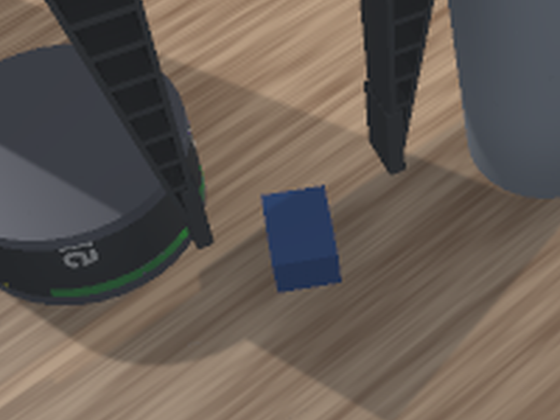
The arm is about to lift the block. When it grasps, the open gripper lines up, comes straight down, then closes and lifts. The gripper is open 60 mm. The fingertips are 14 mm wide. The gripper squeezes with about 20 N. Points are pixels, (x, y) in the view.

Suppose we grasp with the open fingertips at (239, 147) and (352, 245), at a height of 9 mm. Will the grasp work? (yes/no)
no
